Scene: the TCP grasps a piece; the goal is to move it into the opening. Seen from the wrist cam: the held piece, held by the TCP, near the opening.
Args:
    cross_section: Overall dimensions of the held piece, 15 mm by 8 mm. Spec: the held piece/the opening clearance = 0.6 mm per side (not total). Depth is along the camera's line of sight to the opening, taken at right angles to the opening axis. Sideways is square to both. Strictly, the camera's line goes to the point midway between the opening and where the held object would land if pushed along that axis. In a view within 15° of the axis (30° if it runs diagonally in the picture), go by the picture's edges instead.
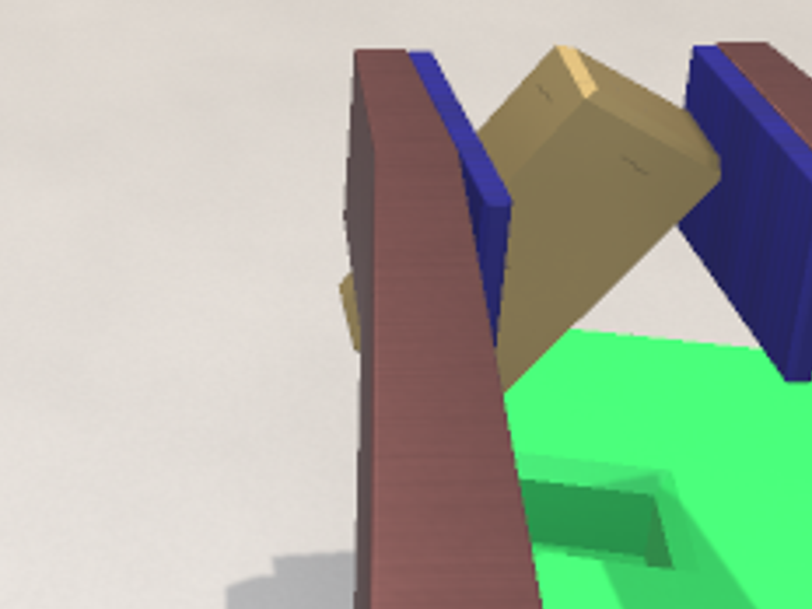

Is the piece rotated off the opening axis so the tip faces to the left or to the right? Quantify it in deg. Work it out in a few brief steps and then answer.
Tip at (405, 354)
30 mm back along its center line: (616, 132)
If it were straight, that would be at (429, 72)
The difference has a component of 193.1 px to the right
At about 12.23 px/mm, that's 193.1 / 12.23 = 15.8 mm
Its back end leans asin(15.8 / 30) = 32° that way, so its tip points to the left
=> 32 degrees left
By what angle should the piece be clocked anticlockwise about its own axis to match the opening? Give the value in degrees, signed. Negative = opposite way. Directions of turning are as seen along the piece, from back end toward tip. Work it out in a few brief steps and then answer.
Across its tip, its midline runs from (348, 326) to (460, 382)
Matched to the opening, that would run from (346, 316) to (463, 392)
So it's rolled about 11° anticlockwise
=> -11
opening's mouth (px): (575, 505)
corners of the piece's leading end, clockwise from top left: (342, 302), (453, 358), (469, 407), (354, 350)
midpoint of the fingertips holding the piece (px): (550, 131)
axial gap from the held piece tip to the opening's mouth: 14.4 mm
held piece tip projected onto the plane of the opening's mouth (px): (394, 475)
